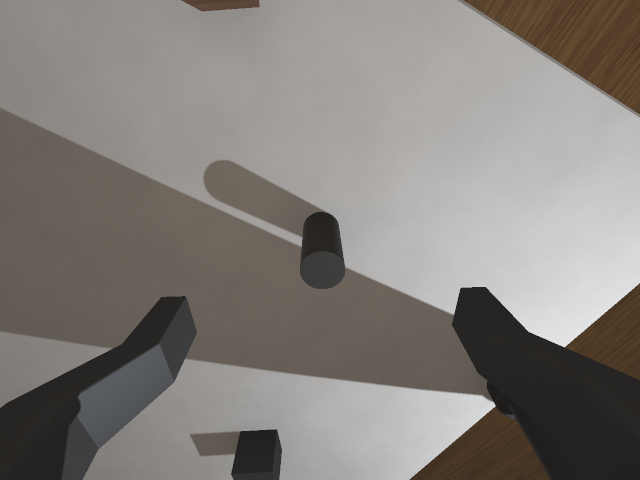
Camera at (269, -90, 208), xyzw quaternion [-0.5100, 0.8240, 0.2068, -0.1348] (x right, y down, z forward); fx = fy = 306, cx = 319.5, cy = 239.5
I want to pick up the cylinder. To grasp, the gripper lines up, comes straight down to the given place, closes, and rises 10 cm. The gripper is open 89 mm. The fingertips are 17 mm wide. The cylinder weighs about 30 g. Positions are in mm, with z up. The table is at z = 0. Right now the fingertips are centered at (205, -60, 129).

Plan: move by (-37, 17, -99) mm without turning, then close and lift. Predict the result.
It's held firmly, and lifts cleanly.
